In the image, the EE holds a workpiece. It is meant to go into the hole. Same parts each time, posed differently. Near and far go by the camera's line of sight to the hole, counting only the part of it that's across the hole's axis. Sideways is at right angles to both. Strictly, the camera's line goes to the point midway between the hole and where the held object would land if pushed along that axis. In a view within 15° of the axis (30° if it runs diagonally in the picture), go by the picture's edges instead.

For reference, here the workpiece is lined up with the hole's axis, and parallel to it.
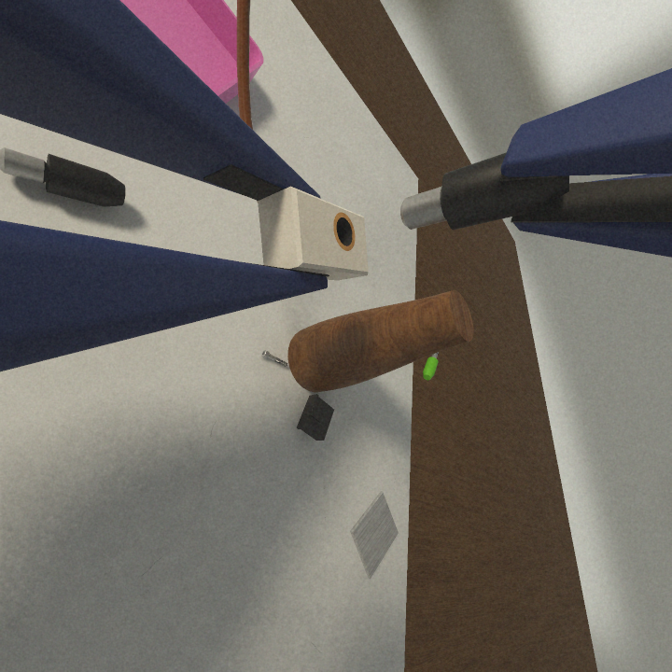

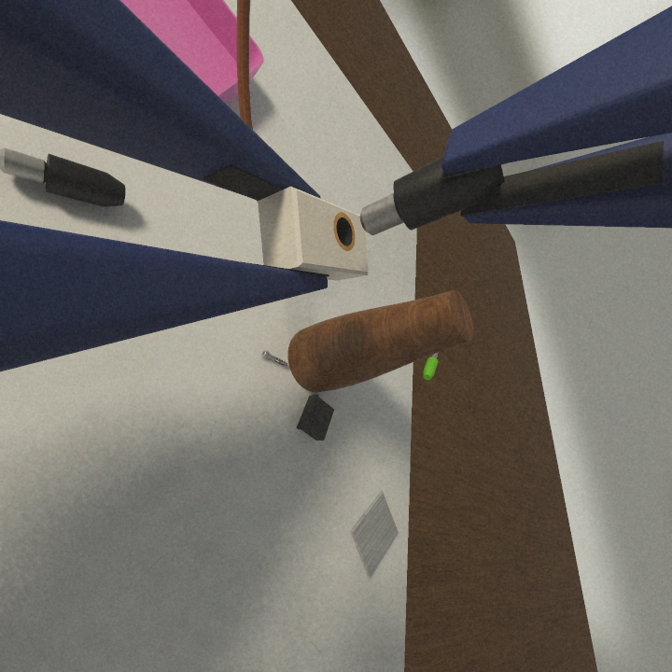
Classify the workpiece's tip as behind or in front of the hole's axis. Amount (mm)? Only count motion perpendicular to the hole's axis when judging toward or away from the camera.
In front, 1.3 mm
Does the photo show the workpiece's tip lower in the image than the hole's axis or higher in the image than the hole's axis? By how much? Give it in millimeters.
Higher, 0.9 mm

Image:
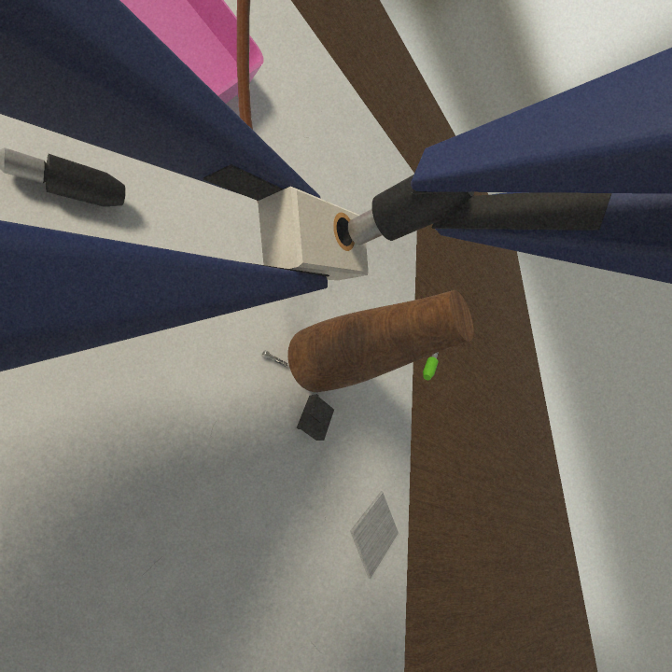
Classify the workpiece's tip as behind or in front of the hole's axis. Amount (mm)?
Behind, 3.7 mm
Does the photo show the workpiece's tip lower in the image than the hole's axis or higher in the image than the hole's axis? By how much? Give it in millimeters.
Lower, 1.4 mm

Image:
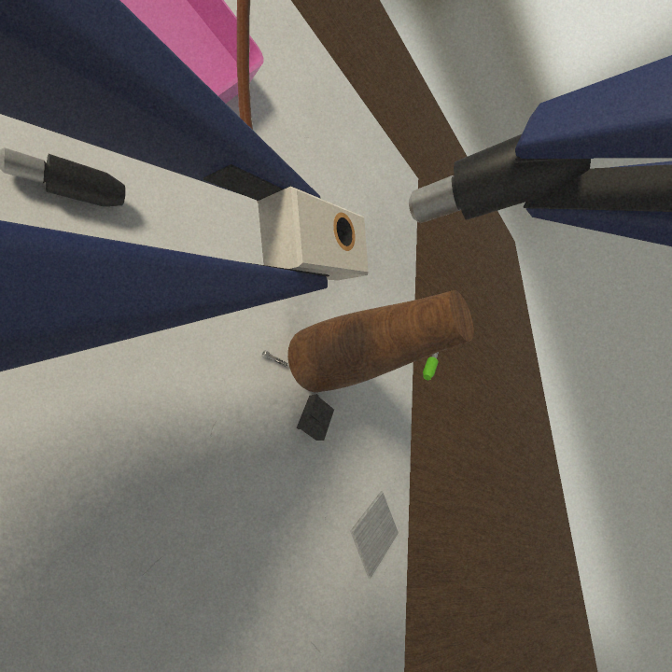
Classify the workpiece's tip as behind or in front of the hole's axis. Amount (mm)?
In front, 1.9 mm
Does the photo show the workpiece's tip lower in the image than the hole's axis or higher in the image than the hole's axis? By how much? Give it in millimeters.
Higher, 1.1 mm

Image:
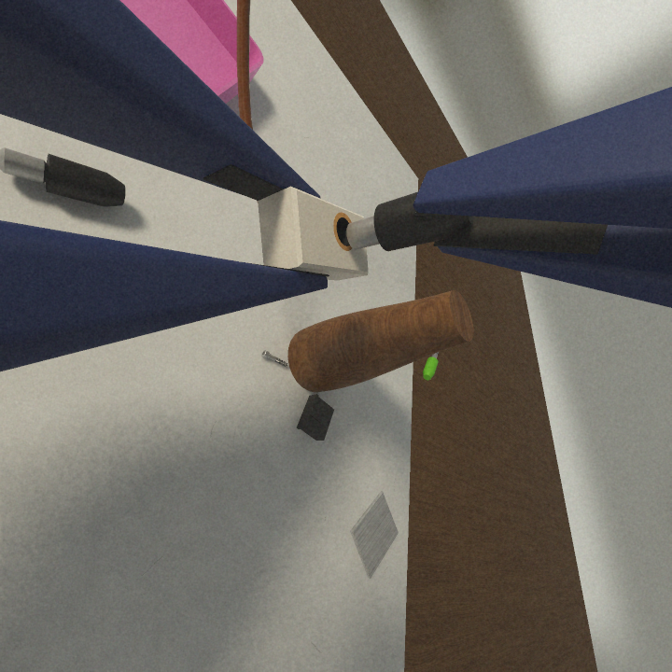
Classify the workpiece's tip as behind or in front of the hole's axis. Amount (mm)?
Behind, 2.5 mm
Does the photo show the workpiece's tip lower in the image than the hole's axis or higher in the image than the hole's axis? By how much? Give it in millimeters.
Lower, 2.3 mm

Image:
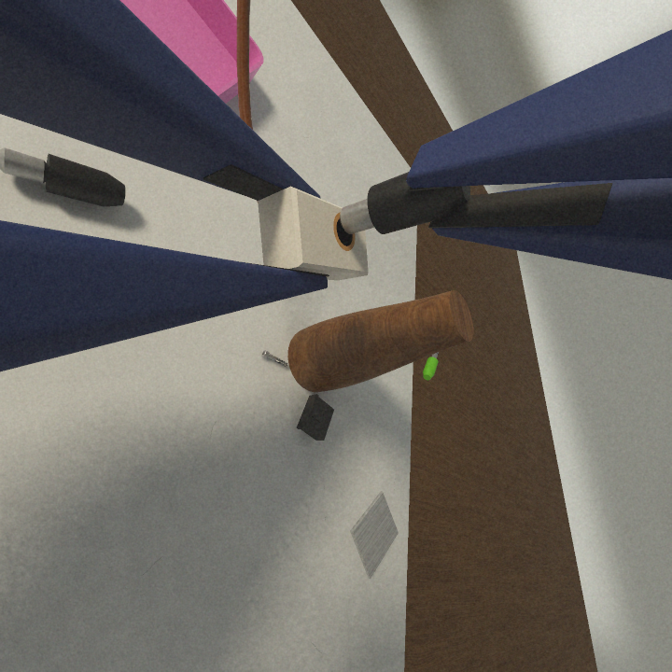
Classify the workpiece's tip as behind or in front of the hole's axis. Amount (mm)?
Behind, 1.5 mm
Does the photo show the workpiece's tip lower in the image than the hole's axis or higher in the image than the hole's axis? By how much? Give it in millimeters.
Higher, 3.3 mm
